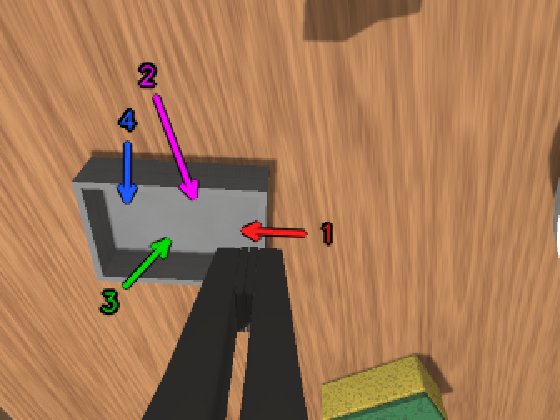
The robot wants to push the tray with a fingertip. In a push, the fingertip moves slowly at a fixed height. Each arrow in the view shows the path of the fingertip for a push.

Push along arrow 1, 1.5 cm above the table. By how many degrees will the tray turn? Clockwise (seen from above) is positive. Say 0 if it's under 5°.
0
